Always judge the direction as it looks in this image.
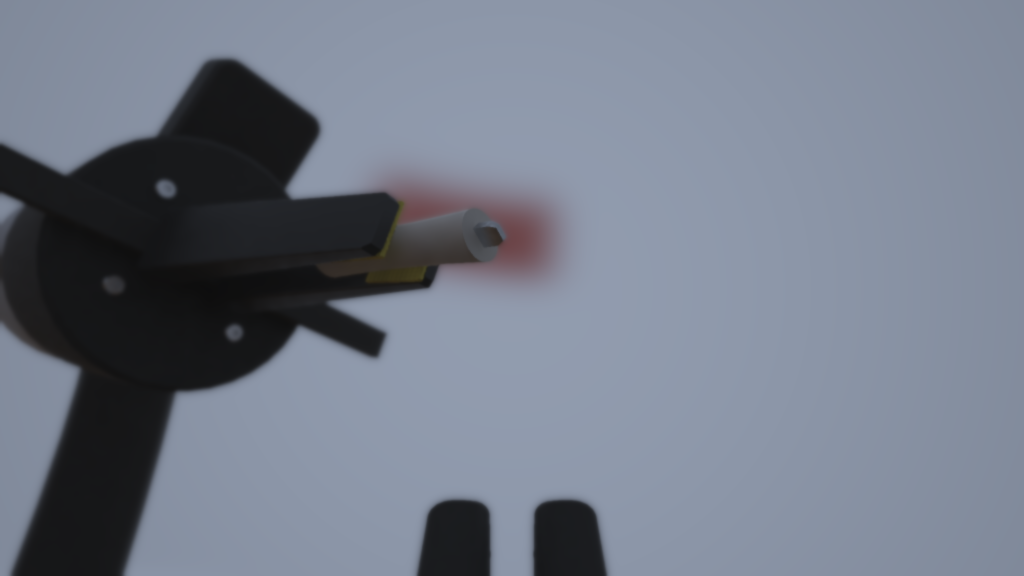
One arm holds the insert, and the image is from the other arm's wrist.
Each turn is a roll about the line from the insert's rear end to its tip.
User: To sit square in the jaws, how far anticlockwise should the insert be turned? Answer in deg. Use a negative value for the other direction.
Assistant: 25
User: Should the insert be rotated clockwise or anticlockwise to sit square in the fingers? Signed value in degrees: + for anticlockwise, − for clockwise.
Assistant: 25
